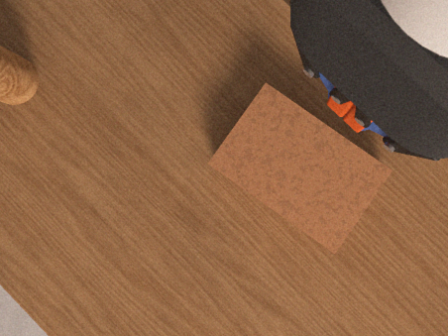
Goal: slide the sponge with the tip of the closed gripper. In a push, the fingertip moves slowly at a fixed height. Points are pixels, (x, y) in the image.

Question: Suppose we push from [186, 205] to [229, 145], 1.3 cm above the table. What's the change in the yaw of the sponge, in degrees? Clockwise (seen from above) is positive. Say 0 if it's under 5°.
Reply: 22
